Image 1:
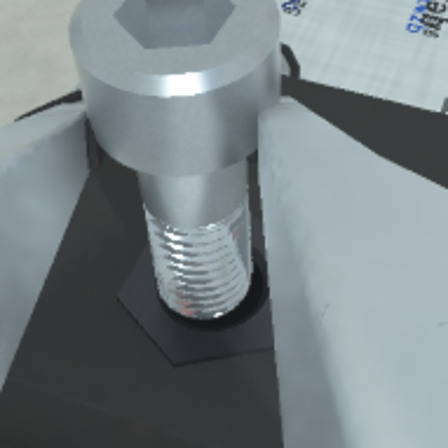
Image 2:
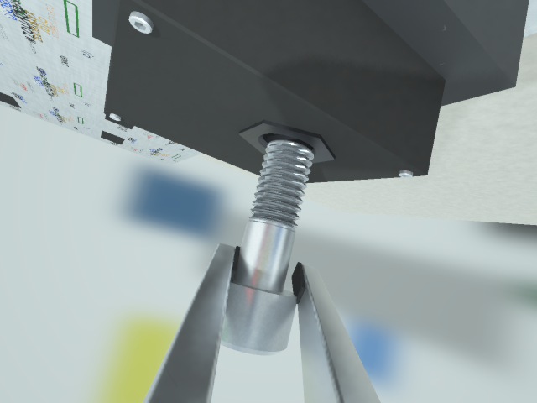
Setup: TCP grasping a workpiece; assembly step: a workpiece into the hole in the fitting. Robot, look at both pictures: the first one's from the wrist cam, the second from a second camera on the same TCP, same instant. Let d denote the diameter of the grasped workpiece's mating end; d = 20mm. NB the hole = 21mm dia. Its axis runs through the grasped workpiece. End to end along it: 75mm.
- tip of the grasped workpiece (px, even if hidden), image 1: (205, 279)
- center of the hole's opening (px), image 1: (214, 280)
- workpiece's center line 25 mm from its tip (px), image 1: (197, 210)
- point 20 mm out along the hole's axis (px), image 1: (209, 222)
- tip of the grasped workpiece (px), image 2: (290, 149)
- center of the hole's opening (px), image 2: (286, 146)
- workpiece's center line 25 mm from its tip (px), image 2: (276, 208)
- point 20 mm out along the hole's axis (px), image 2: (274, 193)
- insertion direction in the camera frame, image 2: [0.26, -0.96, 0.14]
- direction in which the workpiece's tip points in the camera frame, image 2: [0.24, -0.95, 0.18]
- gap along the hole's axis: 0.6 mm
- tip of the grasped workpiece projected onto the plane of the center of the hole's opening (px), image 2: (290, 148)
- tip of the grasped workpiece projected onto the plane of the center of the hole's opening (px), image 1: (205, 280)
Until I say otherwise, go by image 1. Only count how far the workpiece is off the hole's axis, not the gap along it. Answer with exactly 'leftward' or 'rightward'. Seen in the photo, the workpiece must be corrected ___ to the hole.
rightward
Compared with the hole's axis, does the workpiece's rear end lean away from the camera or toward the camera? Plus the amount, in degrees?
2.8° toward
